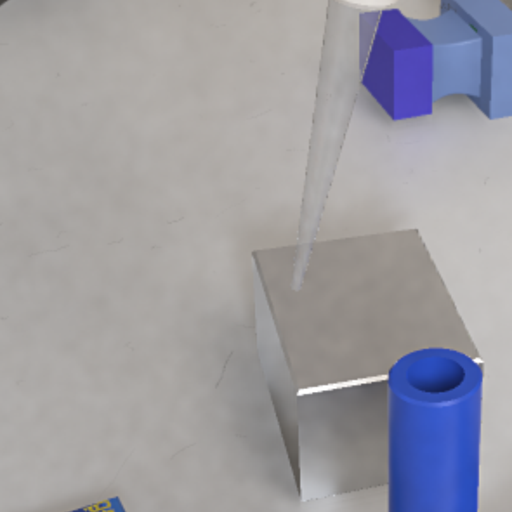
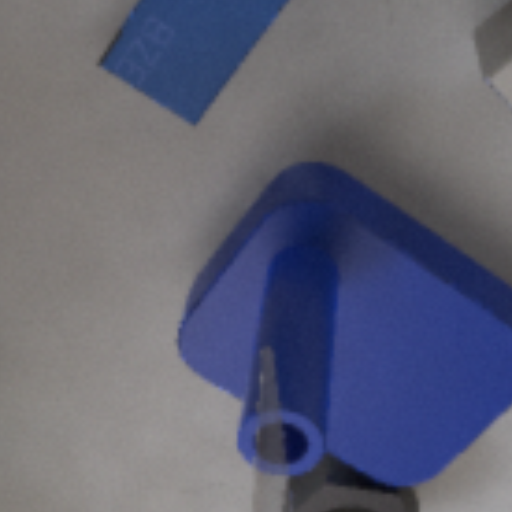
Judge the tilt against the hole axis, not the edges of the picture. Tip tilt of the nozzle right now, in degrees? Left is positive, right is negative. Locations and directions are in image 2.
+7°

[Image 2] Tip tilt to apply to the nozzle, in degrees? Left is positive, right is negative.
-7°

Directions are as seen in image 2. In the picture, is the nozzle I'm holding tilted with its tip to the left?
Yes

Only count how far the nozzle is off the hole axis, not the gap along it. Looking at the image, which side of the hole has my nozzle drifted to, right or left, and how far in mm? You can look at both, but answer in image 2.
Left, 3.4 mm

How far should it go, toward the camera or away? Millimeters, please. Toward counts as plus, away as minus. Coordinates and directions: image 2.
-20.4 mm

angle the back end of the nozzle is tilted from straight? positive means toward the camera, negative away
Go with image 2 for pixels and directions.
-9°

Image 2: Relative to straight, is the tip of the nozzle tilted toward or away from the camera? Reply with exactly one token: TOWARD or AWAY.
TOWARD
